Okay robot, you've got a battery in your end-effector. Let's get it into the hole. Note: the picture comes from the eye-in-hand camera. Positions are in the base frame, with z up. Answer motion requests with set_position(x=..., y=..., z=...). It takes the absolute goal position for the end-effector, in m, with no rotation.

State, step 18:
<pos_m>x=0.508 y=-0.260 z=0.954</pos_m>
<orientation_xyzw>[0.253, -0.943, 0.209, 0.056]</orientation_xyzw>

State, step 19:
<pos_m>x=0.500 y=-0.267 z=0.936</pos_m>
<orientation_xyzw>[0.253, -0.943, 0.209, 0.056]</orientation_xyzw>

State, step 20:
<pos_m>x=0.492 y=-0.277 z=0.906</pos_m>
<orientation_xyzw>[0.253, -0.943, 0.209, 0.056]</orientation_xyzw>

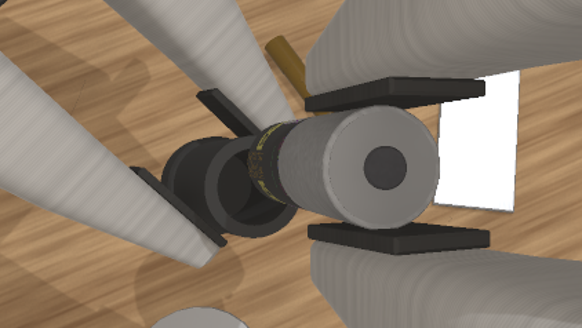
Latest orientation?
[0.253, -0.943, 0.209, 0.056]

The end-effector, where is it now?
x=0.492 y=-0.277 z=0.906

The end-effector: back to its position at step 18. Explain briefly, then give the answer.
Now at x=0.492 y=-0.277 z=0.906
Move by x=0.016 y=0.017 z=0.048
x: 0.492 + 0.016 = 0.508
y: -0.277 + 0.017 = -0.260
z: 0.906 + 0.048 = 0.954
So: set_position(x=0.508, y=-0.260, z=0.954)

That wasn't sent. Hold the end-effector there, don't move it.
set_position(x=0.492, y=-0.277, z=0.906)
